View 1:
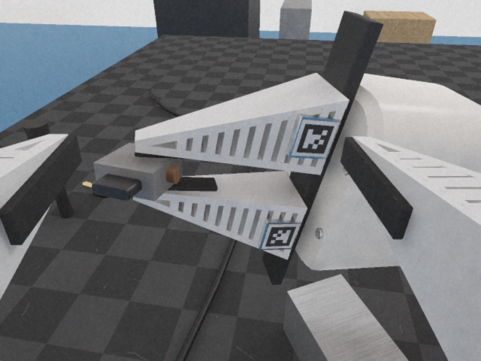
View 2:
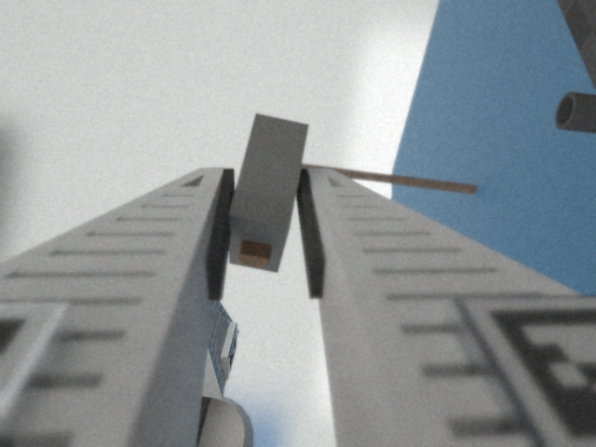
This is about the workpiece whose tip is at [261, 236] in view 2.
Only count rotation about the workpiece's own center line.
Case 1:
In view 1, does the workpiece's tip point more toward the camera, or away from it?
Toward
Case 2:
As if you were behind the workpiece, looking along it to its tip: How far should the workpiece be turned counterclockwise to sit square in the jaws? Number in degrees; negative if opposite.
11
